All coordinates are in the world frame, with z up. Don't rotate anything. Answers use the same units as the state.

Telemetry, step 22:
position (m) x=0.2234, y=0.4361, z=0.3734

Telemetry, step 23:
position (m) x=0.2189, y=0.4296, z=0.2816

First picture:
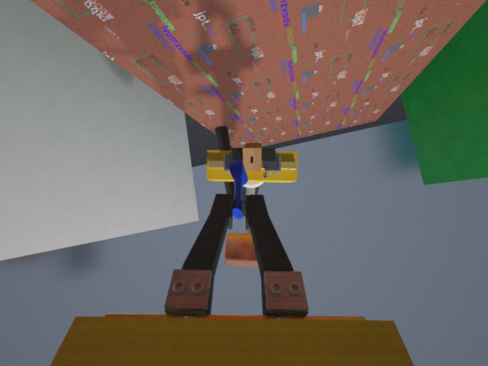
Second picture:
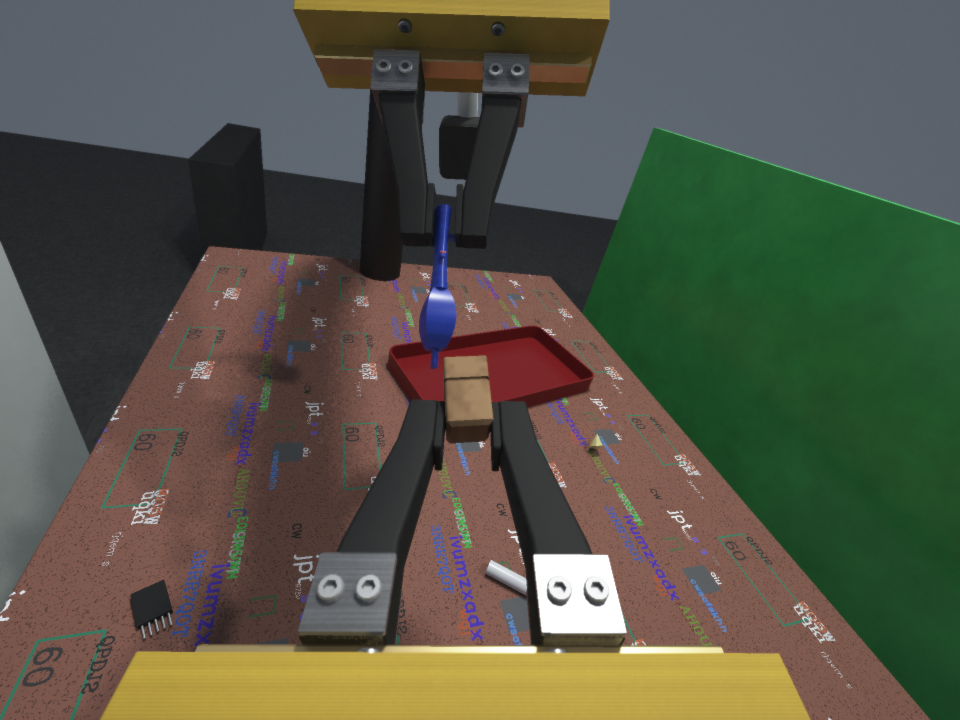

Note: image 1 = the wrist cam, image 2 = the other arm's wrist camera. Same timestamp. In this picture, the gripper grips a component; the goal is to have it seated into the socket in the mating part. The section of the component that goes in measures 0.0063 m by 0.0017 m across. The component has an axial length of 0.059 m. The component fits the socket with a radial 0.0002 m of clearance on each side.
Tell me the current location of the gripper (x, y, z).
x=0.2189, y=0.4296, z=0.2816
